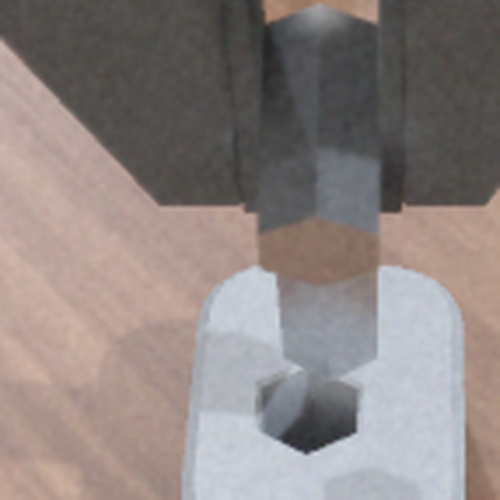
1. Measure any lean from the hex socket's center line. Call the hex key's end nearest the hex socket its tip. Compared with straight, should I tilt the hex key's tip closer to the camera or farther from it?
Closer to the camera.
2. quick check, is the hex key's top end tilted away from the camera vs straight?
no
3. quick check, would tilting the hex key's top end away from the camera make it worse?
no
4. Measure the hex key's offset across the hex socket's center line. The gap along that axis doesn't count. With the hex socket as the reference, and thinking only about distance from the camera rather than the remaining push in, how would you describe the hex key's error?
Further from the camera than the target
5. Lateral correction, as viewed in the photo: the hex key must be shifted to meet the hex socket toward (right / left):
Left
